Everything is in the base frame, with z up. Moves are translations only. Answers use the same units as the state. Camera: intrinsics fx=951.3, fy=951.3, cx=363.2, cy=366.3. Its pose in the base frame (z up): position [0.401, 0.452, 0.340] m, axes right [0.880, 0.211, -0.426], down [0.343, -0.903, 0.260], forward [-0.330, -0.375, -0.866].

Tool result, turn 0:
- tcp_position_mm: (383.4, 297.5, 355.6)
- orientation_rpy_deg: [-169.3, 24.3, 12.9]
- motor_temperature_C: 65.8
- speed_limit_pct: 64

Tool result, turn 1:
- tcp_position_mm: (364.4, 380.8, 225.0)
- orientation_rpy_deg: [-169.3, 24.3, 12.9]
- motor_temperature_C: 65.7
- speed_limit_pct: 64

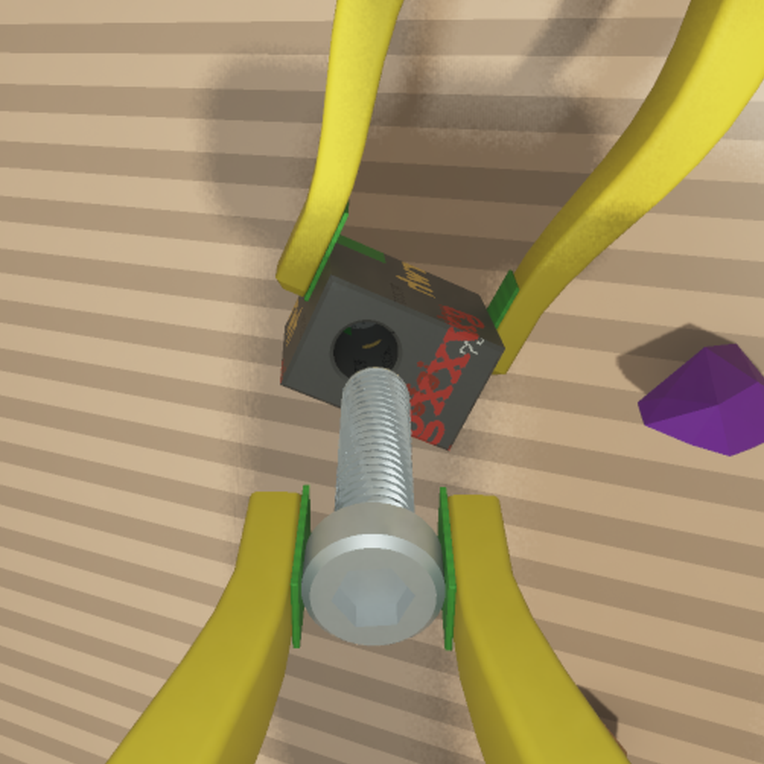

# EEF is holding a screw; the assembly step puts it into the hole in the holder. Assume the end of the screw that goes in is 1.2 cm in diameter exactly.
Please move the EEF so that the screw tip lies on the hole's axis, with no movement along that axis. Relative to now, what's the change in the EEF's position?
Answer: (0.0, -2.4, 0.0)
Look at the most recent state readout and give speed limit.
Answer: 64%
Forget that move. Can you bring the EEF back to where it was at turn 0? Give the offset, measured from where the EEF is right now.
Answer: (19.0, -83.3, 130.6)
